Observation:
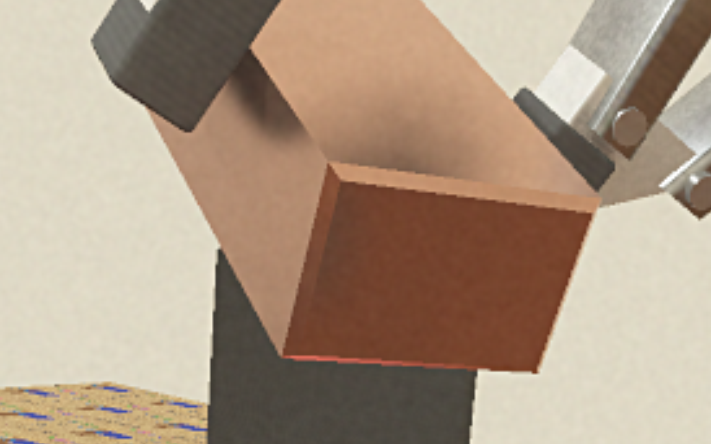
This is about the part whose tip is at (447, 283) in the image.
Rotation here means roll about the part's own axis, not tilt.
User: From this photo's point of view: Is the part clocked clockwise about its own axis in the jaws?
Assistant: No
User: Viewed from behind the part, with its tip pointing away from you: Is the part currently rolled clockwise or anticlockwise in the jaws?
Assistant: Clockwise
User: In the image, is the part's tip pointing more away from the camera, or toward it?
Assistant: Toward
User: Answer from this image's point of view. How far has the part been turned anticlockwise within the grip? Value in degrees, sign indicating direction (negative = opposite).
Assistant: 25
